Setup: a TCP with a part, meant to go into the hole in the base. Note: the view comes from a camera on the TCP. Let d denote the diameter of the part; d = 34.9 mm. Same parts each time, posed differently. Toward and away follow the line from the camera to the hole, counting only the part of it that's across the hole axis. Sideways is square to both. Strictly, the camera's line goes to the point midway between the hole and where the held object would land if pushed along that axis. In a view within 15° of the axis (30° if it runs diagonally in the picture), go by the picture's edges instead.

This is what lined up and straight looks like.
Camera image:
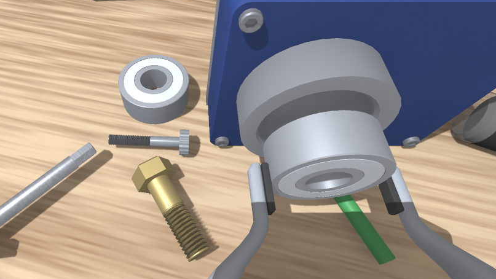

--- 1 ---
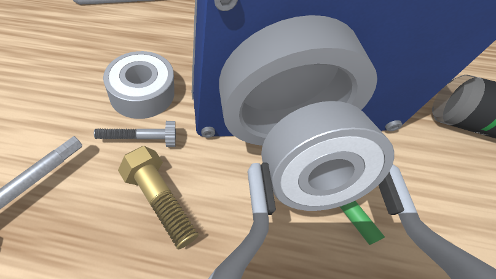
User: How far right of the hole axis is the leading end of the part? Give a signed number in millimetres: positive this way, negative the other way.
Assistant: +1.7
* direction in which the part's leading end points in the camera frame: [-0.02, -0.65, 0.76]

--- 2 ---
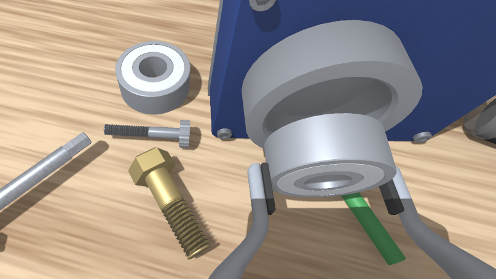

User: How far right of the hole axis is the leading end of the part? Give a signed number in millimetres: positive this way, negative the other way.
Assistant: -3.1
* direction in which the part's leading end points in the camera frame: [0.04, -0.90, 0.42]
